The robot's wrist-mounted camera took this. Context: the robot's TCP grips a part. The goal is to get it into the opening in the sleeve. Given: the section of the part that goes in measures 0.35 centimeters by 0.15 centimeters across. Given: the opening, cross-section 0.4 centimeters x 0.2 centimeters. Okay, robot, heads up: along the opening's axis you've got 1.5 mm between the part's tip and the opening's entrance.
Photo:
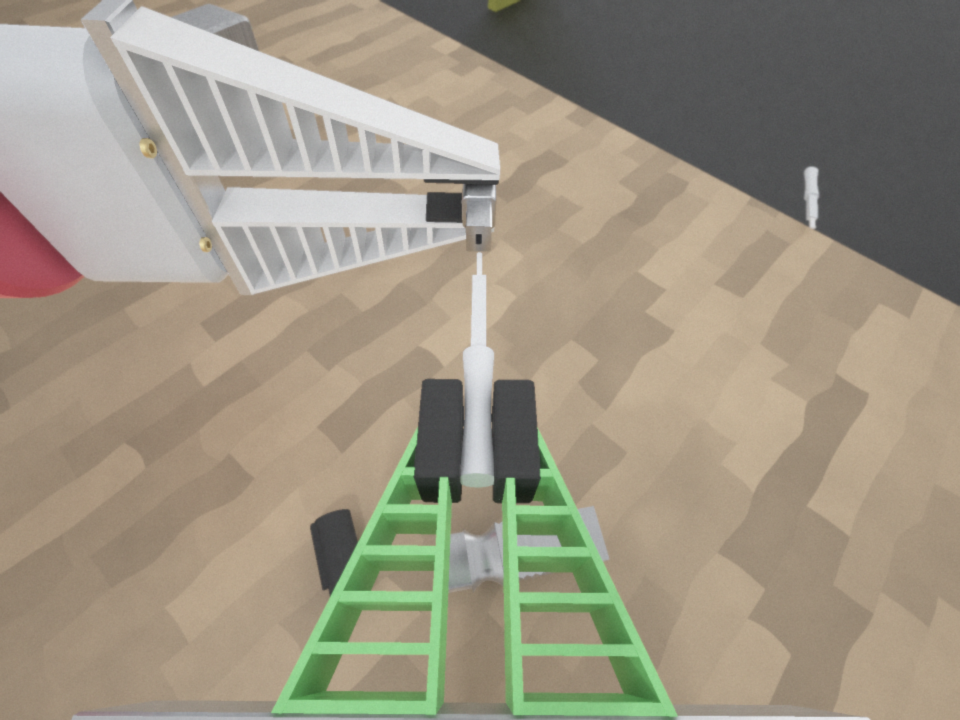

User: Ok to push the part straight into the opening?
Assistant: No. Shift the part 5.6 mm toward the viewer. Then slide it straight in.
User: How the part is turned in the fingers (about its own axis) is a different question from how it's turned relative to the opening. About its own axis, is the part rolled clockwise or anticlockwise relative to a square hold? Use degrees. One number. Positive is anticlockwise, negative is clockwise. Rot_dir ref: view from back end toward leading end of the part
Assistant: 0
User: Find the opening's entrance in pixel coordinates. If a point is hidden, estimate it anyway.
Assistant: [478, 239]
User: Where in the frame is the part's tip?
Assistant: [479, 256]
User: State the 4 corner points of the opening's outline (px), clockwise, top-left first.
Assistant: [475, 233], [482, 233], [481, 244], [475, 244]
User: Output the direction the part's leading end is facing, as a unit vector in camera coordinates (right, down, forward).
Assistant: [0.01, -0.83, 0.55]
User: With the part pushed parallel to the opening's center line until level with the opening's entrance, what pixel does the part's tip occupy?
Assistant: [479, 253]
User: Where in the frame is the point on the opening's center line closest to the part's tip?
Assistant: [478, 242]
